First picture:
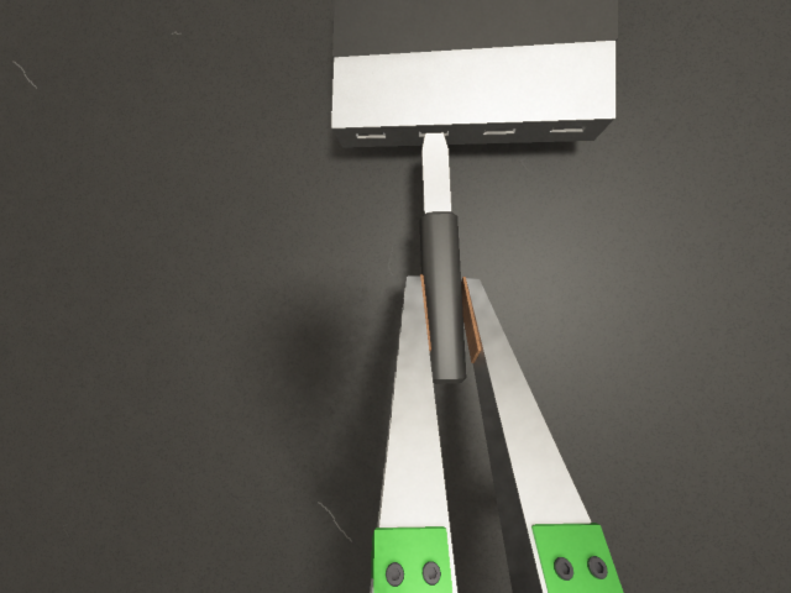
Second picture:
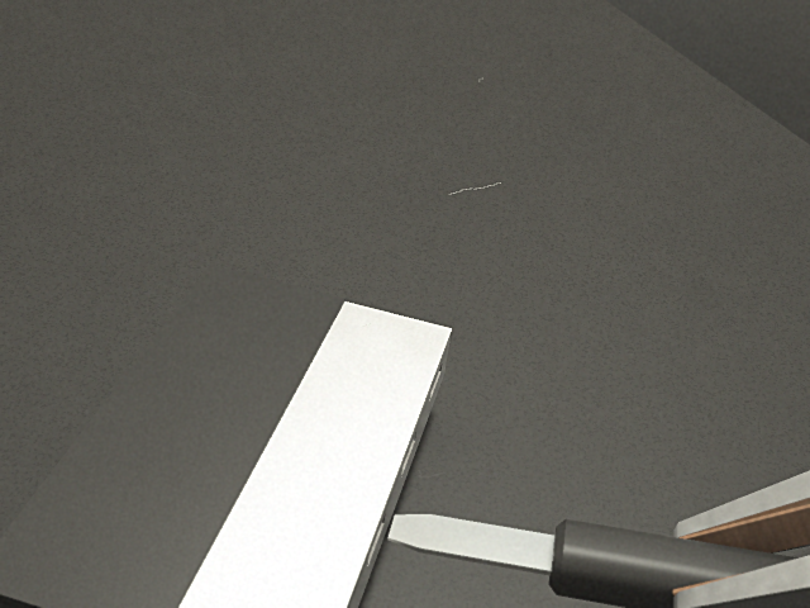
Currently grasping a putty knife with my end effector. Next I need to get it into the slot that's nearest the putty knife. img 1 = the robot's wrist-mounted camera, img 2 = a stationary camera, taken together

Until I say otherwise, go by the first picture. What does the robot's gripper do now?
Swing the putty knife's rear end 4° left and 5° away from the camera, pivoting on its leading end. Roll it 5° counterclockwise, as seen from its rear end. Shift the putty knife 6 mm away from the camera. Then push it straight in.

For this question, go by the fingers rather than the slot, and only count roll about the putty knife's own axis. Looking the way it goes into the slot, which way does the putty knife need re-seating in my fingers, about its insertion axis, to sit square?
Clockwise
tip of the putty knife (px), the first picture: [434, 133]
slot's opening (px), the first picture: [433, 133]
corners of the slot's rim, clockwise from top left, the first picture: [420, 132], [447, 131], [447, 134], [420, 135]
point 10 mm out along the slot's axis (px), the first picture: [433, 154]
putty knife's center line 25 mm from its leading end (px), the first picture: [436, 186]
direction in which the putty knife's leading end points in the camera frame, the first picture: [-0.03, -0.99, 0.13]
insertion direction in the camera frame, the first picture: [0.03, -1.00, 0.04]
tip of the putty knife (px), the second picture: [391, 527]
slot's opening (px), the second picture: [376, 539]
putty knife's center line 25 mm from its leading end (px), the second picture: [494, 545]
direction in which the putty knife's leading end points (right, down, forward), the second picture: [-0.98, -0.14, 0.15]
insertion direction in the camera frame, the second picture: [-0.96, -0.24, 0.15]
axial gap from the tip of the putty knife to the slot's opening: 3 mm
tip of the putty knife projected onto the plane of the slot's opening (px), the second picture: [379, 523]
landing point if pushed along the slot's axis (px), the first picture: [434, 127]
